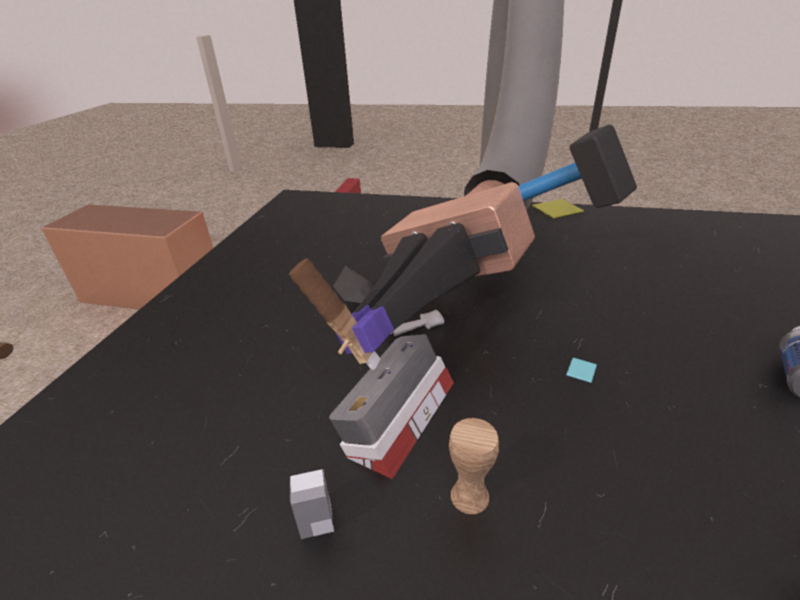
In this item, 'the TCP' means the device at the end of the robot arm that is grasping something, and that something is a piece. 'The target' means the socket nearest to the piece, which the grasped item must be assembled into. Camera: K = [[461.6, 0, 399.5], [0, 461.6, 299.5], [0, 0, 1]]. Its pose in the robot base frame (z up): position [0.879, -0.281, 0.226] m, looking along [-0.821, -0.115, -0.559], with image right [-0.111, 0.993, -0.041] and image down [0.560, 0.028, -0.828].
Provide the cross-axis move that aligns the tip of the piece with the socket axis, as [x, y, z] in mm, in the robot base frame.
[-5.8, -0.9, -1.4]
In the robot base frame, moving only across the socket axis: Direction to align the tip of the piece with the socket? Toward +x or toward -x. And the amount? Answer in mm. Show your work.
Move to the right ≈ 1.4 mm, along [-0.44, 0.85, 0.28]
Move further from the camera ≈ 5.8 mm, along [-0.88, -0.35, -0.30]
x: 1.4 × -0.44 + 5.8 × -0.88 = -5.7 mm
=> -x, 5.7 mm
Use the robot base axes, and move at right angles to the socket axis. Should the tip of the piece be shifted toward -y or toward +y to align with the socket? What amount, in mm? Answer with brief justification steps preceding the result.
Move to the right ≈ 1.4 mm, along [-0.44, 0.85, 0.28]
Move further from the camera ≈ 5.8 mm, along [-0.88, -0.35, -0.30]
y: 1.4 × 0.85 + 5.8 × -0.35 = -0.8 mm
=> -y, 0.8 mm
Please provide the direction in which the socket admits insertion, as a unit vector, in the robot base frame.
[0.16, 0.38, -0.91]
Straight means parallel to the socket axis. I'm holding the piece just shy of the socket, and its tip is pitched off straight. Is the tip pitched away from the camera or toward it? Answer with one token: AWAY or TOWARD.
AWAY
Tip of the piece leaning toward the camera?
No
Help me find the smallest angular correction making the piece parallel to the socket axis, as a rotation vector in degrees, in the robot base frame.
[-8, -6, -4]
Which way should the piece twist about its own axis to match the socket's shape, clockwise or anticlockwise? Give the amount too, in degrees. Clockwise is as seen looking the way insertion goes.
Hard to tell from this view: somewhere between 26° clockwise and 6° anticlockwise. A closer look or another angle would help.
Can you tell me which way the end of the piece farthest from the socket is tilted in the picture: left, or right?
Left
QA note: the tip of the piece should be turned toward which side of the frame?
Left
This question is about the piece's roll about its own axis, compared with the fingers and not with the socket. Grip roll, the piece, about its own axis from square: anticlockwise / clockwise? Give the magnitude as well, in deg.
Hard to tell from this view: somewhere between 14° clockwise and 17° anticlockwise. A closer look or another angle would help.
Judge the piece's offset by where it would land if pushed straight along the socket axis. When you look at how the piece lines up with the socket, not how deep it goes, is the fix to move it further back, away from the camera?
Yes
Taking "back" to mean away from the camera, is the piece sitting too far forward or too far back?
too far forward
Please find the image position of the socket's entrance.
(383, 373)
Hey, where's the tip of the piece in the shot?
(376, 364)
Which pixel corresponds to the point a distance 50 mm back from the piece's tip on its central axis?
(325, 300)
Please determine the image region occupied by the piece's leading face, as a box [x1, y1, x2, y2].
[372, 359, 380, 369]
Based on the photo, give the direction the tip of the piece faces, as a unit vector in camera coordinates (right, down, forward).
[0.53, 0.75, 0.39]
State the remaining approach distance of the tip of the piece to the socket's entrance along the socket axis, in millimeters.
10.2 mm
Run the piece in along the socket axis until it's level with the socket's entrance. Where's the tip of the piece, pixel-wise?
(383, 378)
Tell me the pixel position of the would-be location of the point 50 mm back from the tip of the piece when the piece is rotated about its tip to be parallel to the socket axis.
(338, 291)
